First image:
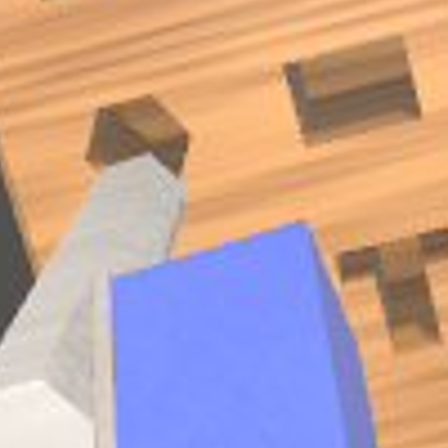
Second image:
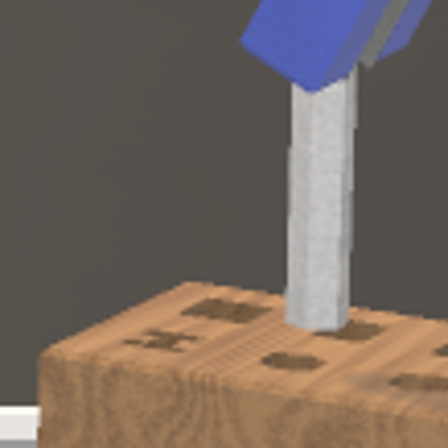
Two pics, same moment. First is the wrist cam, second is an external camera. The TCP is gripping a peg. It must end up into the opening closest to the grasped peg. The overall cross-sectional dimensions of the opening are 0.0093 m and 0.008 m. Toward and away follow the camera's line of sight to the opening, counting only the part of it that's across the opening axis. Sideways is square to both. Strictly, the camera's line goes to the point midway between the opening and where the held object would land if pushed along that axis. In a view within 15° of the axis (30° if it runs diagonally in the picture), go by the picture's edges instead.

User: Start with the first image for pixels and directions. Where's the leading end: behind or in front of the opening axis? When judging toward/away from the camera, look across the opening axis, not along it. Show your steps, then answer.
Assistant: The first image: leading end at [140, 200], opening at [137, 147]
The second image: leading end at [316, 322], opening at [293, 361]
Let g be the gap along the axis, d the offset away from the first image's camera, and s the offset to the right in the first image
s ≈ 2.0 mm
In the first image it looks 3.7 mm out along the axis: 0.27 g + 0.96 d - 0.03 s = 3.7
In the second image it looks 5.0 mm out along the axis: 0.97 g - 0.24 d + 0.11 s = 5.0
Solving: g = 5.5 mm, d = 2.4 mm
=> behind
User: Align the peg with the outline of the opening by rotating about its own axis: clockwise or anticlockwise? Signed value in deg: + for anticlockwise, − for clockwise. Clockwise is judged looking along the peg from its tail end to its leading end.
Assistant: -4
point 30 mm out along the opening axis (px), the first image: [79, 258]
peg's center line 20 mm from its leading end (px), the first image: [103, 281]
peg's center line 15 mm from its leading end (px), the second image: [320, 206]
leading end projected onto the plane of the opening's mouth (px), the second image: [315, 365]
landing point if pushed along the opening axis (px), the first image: [148, 182]
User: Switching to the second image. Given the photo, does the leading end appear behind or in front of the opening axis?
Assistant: in front
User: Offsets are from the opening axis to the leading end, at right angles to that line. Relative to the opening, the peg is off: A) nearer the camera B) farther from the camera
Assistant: A
